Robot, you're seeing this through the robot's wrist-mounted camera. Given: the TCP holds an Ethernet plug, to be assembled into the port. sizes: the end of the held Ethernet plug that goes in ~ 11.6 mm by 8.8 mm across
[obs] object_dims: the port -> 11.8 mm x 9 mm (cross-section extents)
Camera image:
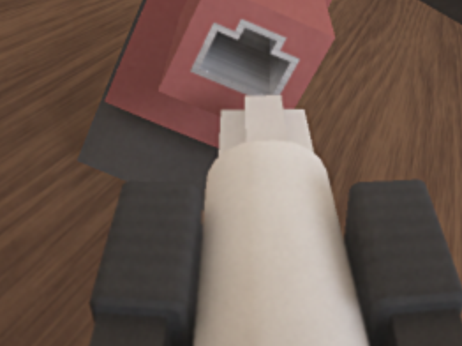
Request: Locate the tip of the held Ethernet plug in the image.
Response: [262, 129]

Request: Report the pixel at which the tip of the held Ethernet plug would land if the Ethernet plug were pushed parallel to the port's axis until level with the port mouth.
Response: [262, 104]

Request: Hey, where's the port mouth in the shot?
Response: [244, 65]

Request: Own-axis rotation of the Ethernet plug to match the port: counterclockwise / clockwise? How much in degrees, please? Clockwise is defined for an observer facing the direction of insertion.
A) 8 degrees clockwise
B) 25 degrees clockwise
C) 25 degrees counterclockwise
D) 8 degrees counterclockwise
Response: B

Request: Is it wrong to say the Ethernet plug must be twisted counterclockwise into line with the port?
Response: Yes

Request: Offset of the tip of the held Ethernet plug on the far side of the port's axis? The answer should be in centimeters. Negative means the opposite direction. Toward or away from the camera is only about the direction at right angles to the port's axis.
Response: 0.68

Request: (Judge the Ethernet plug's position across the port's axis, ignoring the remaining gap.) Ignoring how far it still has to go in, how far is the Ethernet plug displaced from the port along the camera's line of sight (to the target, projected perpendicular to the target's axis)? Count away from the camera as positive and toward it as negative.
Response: +6.8 mm

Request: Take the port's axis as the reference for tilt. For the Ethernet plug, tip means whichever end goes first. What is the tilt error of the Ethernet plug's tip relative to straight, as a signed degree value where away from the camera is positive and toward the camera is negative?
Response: +5°

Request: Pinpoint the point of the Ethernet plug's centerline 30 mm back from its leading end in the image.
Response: [273, 267]

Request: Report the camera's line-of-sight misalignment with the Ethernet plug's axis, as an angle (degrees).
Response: 28 degrees
